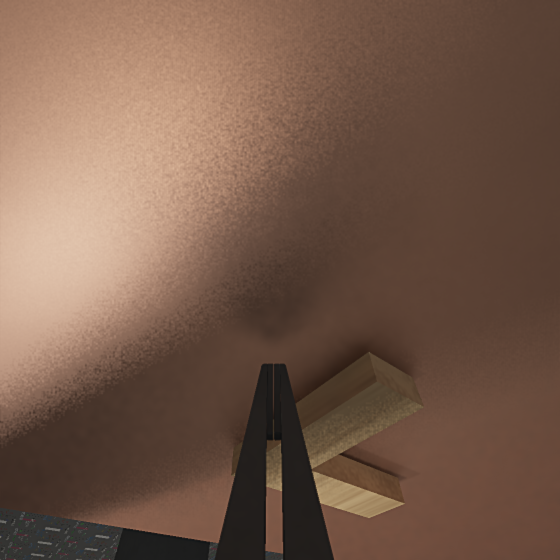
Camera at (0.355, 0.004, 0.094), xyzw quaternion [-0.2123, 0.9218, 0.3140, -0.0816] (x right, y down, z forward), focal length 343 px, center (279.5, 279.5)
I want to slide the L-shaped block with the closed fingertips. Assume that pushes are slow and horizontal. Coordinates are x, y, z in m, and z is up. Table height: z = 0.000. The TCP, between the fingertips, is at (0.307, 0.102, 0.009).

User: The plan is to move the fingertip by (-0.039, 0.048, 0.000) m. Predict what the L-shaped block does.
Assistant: It slides along with almost no turn.

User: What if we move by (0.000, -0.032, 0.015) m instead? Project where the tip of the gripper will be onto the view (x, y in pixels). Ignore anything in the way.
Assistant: (318, 346)

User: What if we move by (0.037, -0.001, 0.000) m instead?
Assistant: (182, 337)
